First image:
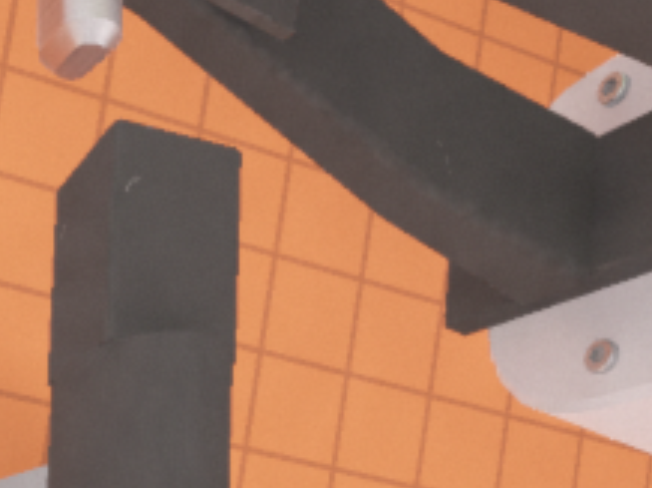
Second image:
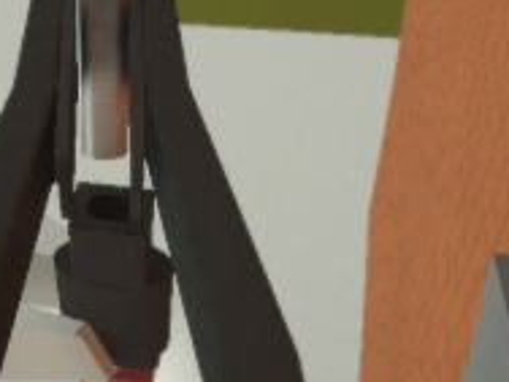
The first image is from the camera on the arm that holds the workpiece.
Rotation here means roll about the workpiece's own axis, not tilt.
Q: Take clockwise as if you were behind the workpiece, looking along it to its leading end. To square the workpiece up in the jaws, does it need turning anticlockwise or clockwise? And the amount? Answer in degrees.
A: 26° anticlockwise
